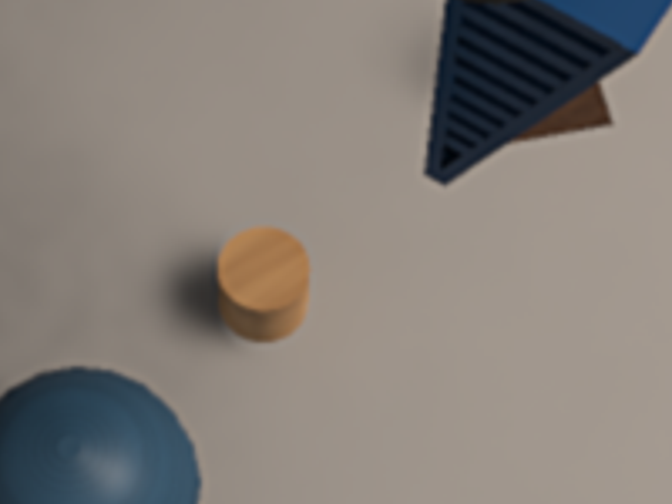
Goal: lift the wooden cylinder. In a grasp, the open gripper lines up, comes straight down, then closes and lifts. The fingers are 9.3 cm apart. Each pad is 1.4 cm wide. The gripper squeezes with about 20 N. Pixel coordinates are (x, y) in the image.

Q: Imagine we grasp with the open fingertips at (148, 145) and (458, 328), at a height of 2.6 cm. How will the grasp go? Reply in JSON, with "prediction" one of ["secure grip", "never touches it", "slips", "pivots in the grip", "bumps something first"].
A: {"prediction": "never touches it"}
